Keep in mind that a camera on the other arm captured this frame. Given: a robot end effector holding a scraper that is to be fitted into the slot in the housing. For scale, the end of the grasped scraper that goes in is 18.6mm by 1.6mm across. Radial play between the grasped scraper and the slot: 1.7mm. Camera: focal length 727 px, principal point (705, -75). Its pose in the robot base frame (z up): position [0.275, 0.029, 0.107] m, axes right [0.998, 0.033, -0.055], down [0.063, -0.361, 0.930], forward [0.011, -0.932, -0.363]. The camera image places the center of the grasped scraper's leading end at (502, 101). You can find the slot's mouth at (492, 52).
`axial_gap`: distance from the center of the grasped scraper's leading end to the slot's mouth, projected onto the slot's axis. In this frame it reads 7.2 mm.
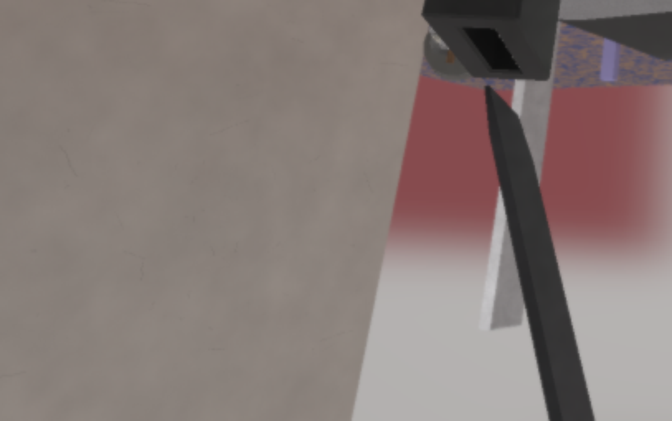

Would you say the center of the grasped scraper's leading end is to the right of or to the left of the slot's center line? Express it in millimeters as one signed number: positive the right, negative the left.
2.9

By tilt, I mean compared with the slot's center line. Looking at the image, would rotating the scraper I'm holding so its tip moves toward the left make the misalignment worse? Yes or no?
Yes

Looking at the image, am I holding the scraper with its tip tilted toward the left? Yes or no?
Yes

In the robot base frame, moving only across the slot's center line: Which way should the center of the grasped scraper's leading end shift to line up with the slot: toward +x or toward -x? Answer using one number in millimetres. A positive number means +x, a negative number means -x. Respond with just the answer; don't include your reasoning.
-2.2

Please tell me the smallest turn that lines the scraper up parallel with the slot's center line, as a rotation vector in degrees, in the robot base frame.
[5, -22, 3]

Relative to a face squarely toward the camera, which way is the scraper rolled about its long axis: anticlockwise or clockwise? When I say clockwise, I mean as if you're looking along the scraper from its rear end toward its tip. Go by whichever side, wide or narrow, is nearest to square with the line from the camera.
Anticlockwise

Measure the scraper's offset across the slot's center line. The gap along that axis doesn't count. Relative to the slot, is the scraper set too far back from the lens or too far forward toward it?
Too far back from the lens, 2.4 mm.

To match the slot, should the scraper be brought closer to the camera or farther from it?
Closer

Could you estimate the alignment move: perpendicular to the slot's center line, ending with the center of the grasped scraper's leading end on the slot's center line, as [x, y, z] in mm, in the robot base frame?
[-2.2, 3.0, -0.3]

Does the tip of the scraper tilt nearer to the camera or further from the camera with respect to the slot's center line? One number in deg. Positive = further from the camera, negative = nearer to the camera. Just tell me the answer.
11

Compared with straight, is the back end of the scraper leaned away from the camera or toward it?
Toward the camera
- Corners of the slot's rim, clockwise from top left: (459, 28), (492, 29), (519, 73), (491, 71)
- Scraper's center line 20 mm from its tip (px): (529, 224)
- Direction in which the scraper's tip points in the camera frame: [-0.35, -0.79, 0.51]
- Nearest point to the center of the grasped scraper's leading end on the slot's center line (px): (484, 95)
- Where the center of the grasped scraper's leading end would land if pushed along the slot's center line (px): (509, 58)
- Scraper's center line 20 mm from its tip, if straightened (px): (479, 235)
